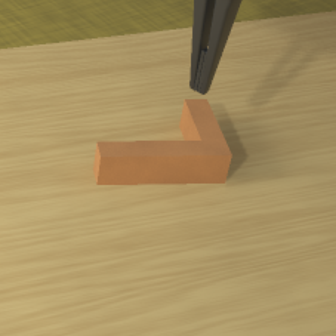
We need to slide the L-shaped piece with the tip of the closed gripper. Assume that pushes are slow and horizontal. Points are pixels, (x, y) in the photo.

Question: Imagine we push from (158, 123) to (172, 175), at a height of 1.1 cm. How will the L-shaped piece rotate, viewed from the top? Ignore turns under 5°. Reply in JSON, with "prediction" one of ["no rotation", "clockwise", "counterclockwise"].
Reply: {"prediction": "counterclockwise"}
